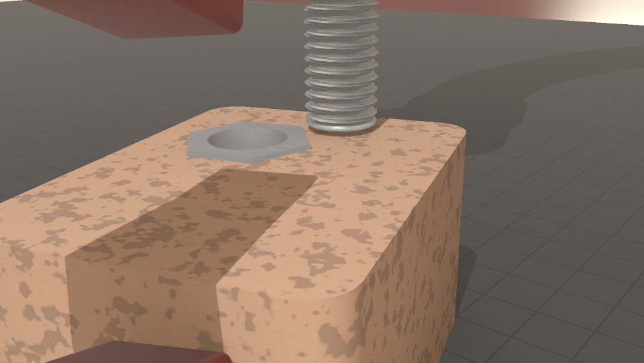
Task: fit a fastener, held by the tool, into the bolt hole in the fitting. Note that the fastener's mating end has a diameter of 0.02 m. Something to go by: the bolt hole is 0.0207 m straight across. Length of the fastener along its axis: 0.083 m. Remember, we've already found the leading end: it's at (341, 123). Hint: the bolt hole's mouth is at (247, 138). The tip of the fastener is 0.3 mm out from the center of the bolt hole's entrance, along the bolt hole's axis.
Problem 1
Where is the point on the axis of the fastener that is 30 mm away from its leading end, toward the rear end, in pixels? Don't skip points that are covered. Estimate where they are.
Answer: (341, 11)
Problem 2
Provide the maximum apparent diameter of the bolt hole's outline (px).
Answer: 80 px
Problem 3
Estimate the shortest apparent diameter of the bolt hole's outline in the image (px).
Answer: 22 px
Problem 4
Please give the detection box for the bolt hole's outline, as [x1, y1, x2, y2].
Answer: [207, 127, 287, 149]
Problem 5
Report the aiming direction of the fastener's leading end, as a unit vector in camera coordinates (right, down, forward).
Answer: [0.01, 0.94, 0.35]
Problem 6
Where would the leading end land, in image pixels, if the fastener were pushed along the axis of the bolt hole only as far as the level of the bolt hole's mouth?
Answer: (341, 124)
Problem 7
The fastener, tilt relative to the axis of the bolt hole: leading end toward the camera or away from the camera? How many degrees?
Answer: Away, 1 degree
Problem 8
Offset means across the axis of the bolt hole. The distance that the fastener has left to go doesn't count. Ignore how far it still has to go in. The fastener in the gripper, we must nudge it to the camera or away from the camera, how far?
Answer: To the camera, 11.8 mm.
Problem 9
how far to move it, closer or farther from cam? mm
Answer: closer, 11.8 mm
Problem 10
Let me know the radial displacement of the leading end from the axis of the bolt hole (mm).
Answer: 27.6 mm
